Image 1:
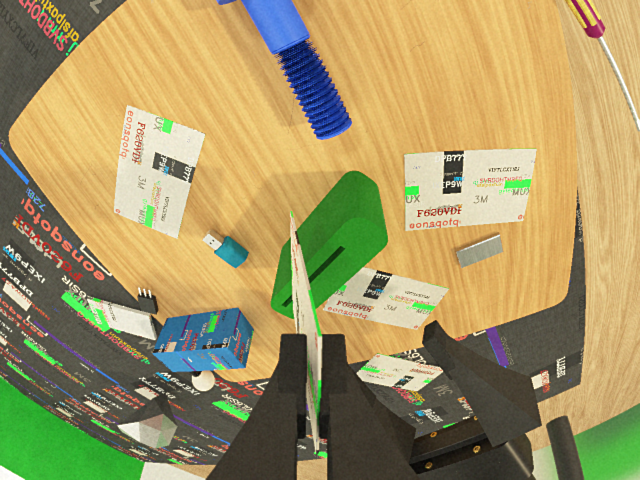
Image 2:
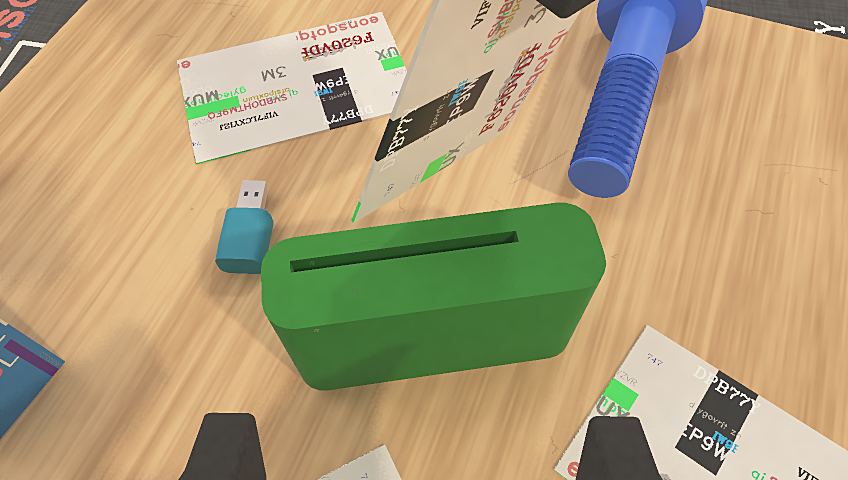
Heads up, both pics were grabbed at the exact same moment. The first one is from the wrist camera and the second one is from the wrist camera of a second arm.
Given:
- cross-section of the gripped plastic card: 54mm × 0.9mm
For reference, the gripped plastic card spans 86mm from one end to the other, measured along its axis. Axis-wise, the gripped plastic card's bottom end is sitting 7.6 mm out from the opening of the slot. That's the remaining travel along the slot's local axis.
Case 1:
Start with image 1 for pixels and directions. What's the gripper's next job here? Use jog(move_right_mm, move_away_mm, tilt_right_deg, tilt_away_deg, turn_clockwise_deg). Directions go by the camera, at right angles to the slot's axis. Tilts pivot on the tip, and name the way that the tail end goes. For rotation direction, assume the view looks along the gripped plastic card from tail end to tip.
jog(10.1, 16.8, -10, 15, 34)
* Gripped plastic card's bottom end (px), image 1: (292, 263)
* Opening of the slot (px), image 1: (310, 279)
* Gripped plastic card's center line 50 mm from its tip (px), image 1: (303, 329)
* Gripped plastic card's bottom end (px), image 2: (434, 172)
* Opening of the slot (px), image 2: (404, 251)
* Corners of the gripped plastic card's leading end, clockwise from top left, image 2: (355, 218), (499, 131), (501, 134), (357, 220)
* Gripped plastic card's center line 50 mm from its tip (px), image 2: (517, 15)
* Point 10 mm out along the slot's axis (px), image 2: (403, 230)
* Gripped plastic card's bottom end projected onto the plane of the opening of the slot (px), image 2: (434, 189)
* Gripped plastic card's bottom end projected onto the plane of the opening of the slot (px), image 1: (294, 253)
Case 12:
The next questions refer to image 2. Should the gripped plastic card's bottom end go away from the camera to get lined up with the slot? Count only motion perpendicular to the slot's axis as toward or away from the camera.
No
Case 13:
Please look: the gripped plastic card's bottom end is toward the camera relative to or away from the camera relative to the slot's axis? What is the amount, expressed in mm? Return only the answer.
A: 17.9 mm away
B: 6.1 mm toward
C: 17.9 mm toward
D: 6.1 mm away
A
